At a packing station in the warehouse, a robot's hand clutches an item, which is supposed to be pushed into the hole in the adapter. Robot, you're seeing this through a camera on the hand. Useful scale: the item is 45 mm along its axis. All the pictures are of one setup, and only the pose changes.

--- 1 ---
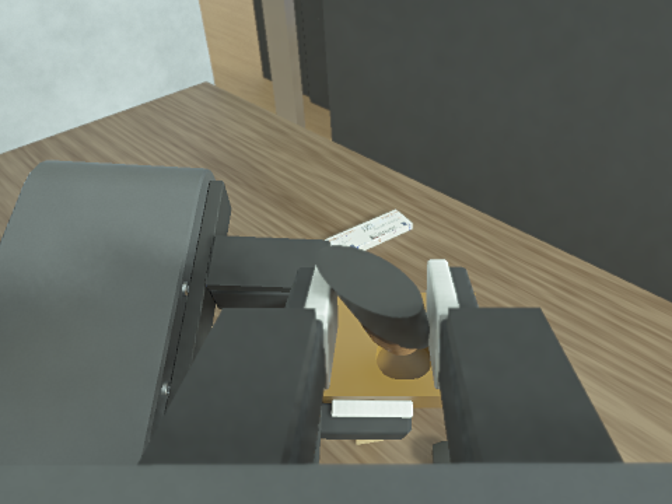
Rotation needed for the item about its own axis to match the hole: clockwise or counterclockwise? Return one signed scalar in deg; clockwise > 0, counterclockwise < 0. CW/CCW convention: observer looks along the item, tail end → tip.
-32
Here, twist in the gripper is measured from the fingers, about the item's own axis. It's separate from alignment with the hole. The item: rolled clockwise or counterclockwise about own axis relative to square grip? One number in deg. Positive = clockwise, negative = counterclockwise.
32
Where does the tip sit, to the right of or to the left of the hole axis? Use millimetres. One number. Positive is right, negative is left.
-3.6
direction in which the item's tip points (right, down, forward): [0.16, 0.50, 0.85]

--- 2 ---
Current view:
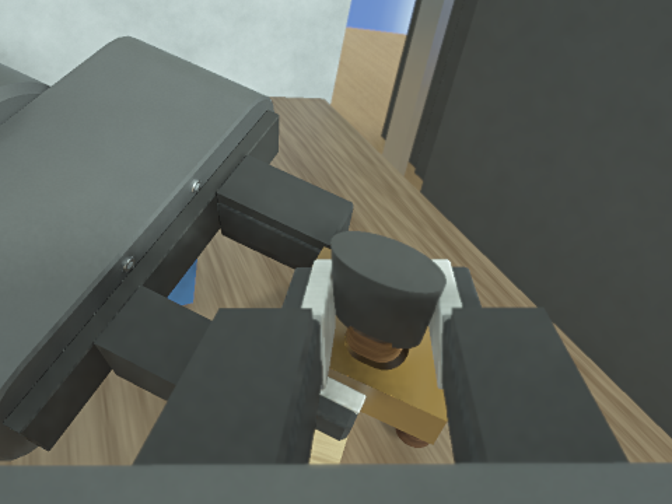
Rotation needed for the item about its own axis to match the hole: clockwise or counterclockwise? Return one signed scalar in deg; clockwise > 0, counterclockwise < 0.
0
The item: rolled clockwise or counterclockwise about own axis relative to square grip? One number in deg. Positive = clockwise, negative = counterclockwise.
23
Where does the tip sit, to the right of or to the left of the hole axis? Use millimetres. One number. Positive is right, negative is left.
-0.9
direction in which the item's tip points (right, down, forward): [-0.09, 0.63, 0.77]
